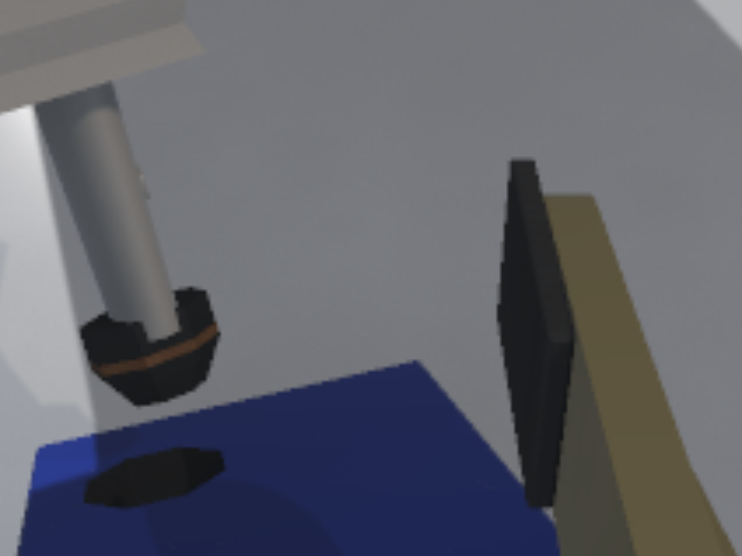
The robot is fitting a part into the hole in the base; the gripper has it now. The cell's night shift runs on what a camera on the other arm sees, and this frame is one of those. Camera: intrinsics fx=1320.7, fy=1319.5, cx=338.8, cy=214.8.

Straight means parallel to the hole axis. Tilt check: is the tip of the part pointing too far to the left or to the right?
right
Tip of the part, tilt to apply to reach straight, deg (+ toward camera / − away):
-3°
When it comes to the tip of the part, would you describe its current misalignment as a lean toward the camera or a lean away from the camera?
Toward
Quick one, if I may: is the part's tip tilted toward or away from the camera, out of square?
Toward
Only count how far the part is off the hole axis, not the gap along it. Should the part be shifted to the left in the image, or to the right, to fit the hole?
It should be shifted to the left.
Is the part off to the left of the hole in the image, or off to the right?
It's off to the right.
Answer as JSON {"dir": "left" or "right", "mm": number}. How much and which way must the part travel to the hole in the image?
{"dir": "left", "mm": 5}
